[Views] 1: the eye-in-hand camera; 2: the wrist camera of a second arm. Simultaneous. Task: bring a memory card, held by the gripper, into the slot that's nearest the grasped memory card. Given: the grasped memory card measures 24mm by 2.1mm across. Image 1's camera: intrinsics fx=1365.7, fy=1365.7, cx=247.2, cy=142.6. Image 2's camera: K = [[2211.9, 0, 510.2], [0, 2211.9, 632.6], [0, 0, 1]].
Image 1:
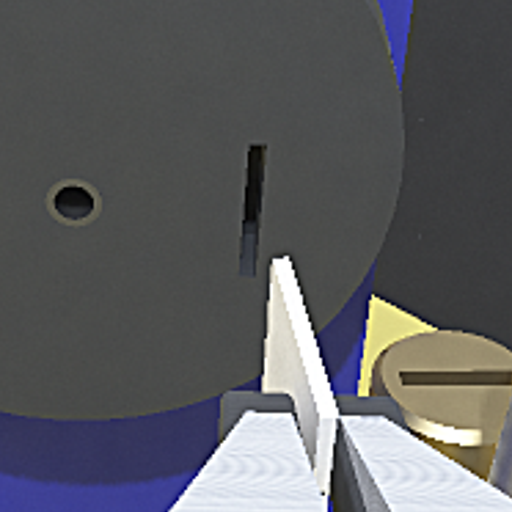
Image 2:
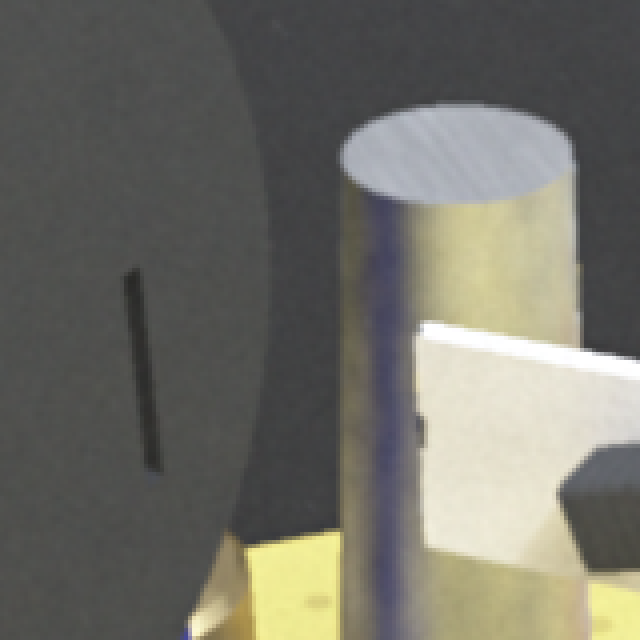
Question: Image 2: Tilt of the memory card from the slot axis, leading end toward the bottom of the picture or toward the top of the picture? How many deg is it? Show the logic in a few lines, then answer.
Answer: Leading end at (423, 437)
10 mm back along its center line: (519, 457)
If it were straight, that would be at (512, 466)
The difference has a component of 10.3 px toward the top of the picture
At about 10.61 px/mm, that's 10.3 / 10.61 = 1.0 mm
Its back end leans asin(1.0 / 10) = 6° that way, so its leading end points toward the bottom of the picture
So: Down, 6 deg
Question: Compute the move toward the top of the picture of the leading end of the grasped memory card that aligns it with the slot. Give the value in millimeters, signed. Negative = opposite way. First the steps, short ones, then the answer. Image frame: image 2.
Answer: Leading end at (423, 437), slot at (144, 379)
Gap along the axis ≈ 31.8 mm
Pushed straight in, it lands at (158, 354)
Its miss has a component of 28.9 px toward the top of the picture
Scale that way ≈ 9.85 px/mm
Offset = 28.9 / 9.85 = 2.9 mm
So: -2.9
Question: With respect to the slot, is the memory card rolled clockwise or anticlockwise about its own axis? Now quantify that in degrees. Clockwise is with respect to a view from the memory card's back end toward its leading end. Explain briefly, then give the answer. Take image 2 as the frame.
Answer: Across its leading end, its midline runs from (417, 328) to (428, 540)
Matched to the slot, that would run from (418, 327) to (427, 540)
So it's rolled about 1° anticlockwise
So: Anticlockwise, 1 deg
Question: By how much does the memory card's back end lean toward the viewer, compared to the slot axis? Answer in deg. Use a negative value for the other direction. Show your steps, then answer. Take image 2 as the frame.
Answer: If it were straight, the memory card would be seen about 62° from end-on
It's seen about 69° from end-on
Its back end leans 69 - 62 = 7° away from the viewer, so its leading end points toward the viewer
So: -7
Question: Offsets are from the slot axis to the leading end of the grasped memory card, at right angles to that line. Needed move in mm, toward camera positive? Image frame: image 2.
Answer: 1.2 mm
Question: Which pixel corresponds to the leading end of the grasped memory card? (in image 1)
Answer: (274, 329)
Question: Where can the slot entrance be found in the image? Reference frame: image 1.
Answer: (252, 212)
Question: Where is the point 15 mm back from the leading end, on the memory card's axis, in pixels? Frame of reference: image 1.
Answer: (294, 401)
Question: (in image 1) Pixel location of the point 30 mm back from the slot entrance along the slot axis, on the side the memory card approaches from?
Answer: (253, 329)
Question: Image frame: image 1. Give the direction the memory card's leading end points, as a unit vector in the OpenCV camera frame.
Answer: [-0.15, -0.49, 0.86]
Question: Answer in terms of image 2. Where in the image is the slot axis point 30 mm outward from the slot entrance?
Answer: (392, 460)
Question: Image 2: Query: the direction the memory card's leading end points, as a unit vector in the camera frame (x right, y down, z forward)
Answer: [-0.93, -0.22, 0.31]
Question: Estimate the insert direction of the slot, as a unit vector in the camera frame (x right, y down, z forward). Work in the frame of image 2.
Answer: [-0.86, -0.30, 0.41]
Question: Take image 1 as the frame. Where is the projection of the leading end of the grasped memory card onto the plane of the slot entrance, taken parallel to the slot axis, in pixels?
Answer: (270, 204)
